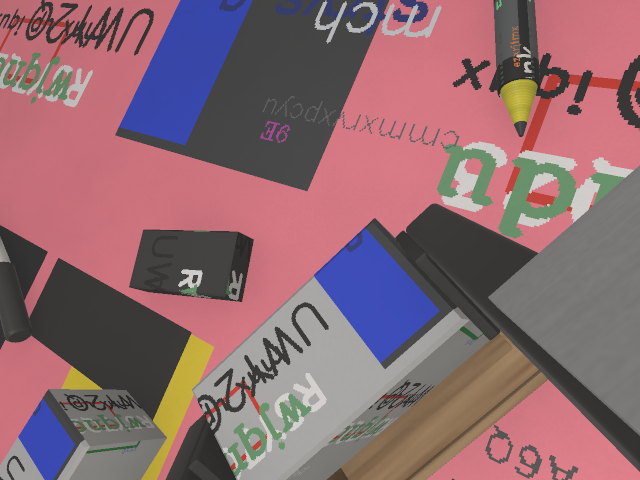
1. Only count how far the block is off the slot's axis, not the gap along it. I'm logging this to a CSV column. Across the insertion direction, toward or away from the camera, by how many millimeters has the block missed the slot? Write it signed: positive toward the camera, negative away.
-1.5
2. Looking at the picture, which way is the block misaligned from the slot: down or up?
Up
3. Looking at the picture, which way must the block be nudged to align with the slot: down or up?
Down
